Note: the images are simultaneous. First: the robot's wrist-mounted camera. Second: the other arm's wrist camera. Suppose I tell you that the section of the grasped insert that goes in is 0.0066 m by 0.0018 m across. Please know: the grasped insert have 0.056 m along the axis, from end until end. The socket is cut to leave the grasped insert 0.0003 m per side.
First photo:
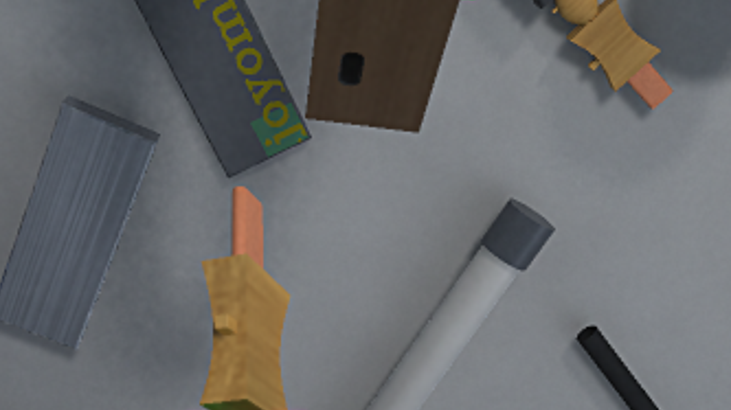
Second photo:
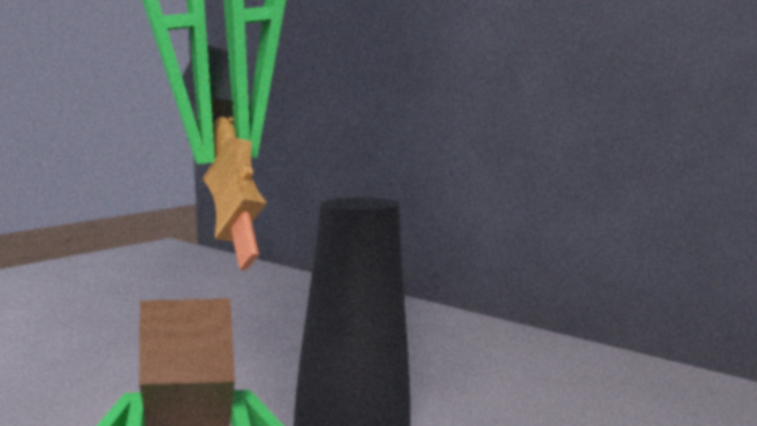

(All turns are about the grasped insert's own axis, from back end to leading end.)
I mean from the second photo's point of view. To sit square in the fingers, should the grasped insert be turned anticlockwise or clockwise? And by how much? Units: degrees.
anticlockwise, 23.2°
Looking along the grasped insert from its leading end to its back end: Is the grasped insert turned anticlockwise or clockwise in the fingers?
clockwise
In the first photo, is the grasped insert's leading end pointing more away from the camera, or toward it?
away
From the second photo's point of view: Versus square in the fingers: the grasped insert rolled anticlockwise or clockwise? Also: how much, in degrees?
clockwise, 23.2°
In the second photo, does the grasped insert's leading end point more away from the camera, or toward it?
toward
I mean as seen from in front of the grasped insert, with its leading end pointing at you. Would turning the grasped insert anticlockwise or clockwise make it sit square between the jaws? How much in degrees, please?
anticlockwise, 23.2°
